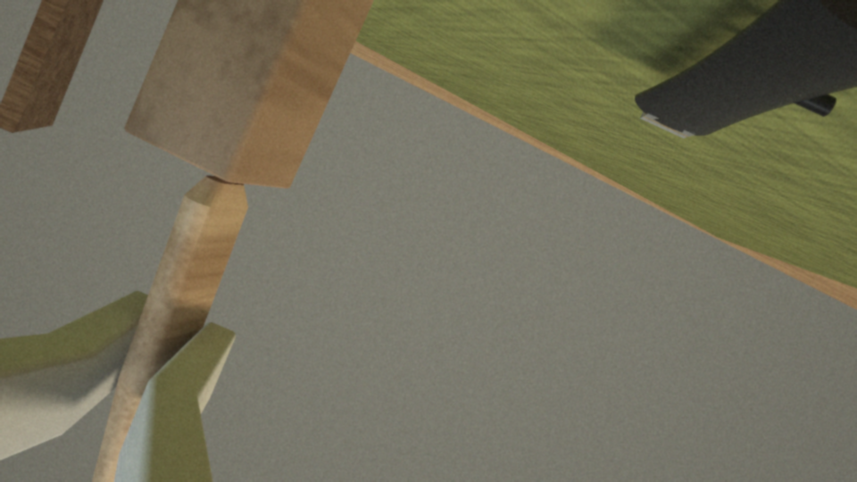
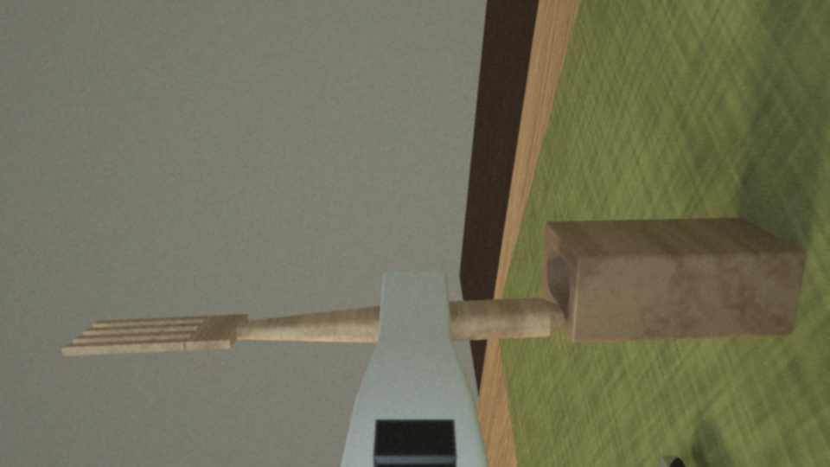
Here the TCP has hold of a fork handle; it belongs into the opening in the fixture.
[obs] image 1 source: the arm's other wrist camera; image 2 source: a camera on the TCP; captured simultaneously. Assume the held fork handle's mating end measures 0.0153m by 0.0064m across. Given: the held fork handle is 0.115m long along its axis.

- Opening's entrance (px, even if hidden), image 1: (214, 162)
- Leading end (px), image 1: (225, 180)
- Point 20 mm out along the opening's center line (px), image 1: (172, 258)
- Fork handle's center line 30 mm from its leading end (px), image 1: (169, 333)
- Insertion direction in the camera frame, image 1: [0.43, -0.90, -0.10]
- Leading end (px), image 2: (560, 315)
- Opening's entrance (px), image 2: (557, 278)
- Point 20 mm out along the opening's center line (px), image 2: (477, 280)
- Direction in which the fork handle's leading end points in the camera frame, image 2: [1.00, -0.04, 0.01]
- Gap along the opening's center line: 1 mm
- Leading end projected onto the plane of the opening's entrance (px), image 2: (564, 315)
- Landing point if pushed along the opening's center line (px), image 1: (227, 175)
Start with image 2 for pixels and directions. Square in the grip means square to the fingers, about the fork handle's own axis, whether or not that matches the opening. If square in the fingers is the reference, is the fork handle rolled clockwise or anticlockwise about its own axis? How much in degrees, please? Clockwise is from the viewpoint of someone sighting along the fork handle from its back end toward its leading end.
Anticlockwise, 17°
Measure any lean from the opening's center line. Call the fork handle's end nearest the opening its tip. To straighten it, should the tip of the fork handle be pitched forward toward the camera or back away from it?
The tip should be pitched back away from the camera.
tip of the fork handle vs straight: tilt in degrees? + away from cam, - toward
-4°
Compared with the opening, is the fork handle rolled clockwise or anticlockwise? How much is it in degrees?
Anticlockwise, 6°
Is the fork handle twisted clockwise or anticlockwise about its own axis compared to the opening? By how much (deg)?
Anticlockwise, 6°
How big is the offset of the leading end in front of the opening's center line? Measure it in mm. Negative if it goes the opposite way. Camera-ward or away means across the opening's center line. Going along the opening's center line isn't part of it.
+4
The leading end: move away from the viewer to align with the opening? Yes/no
Yes
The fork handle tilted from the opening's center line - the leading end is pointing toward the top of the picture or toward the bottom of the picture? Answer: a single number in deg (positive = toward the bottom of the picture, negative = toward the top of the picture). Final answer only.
-1
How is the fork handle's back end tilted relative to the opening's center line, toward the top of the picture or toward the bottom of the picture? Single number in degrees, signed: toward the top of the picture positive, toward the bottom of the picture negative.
-1
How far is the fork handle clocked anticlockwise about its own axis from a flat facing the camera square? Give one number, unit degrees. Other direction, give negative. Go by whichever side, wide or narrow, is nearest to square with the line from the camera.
-19
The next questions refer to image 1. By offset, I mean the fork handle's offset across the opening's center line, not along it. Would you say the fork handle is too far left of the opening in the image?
No
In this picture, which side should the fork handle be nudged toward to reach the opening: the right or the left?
It should be nudged toward the left.
